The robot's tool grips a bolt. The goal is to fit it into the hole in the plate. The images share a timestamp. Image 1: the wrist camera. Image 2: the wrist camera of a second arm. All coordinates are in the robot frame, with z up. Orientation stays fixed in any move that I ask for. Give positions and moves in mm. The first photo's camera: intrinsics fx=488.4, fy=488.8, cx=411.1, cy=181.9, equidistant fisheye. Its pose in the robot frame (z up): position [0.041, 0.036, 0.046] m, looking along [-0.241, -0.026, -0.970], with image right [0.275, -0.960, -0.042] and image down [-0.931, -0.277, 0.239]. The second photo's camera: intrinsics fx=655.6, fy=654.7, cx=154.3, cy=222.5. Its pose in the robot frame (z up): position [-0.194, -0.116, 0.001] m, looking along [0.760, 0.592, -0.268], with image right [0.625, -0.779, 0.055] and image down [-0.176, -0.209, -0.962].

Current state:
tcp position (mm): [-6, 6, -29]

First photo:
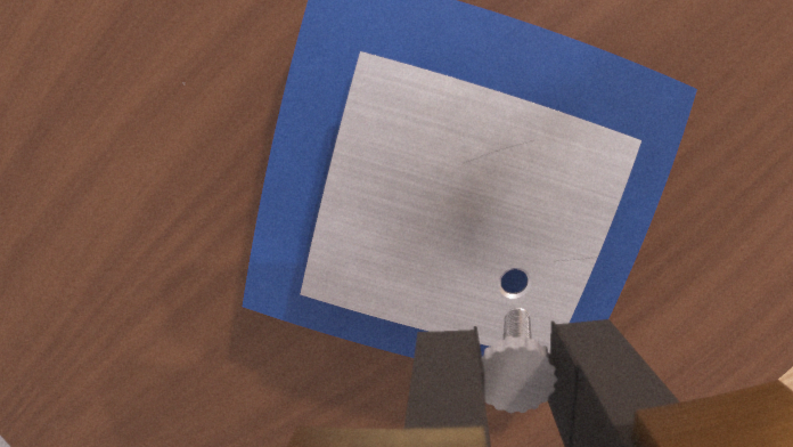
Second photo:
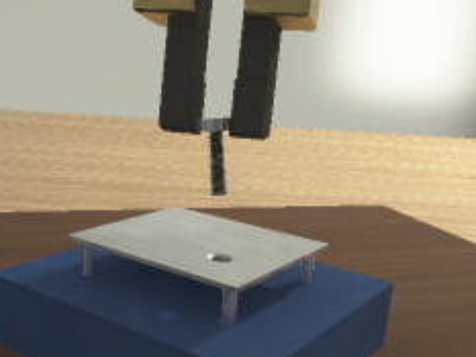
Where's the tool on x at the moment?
-6

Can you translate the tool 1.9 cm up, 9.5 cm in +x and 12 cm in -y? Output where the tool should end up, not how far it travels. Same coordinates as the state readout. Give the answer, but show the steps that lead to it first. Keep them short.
Now at [-6, 6, -29]
Move by [95, -120, 19]
x: -6 + 95 = 89
y: 6 - 120 = -114
z: -29 + 19 = -10
Answer: [89, -114, -10]
